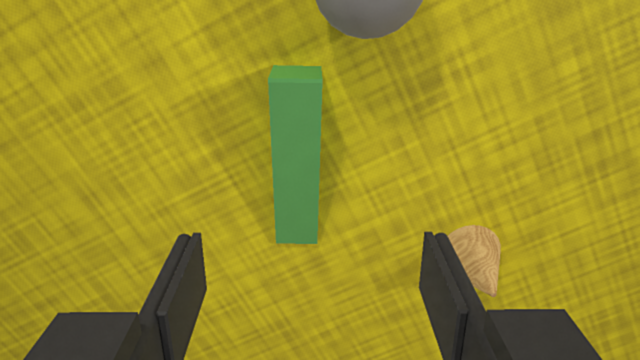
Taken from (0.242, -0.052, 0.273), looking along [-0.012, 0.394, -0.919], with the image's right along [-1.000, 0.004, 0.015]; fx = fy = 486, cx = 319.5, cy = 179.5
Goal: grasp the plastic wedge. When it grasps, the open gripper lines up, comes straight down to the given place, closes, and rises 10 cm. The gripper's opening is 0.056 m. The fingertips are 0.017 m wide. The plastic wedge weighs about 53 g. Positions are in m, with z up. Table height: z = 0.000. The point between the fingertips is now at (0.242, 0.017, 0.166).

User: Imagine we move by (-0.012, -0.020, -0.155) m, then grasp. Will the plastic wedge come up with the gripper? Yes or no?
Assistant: No

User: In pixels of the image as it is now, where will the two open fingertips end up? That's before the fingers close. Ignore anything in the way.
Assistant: (283, 71) and (387, 71)

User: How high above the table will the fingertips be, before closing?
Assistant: 0.011 m
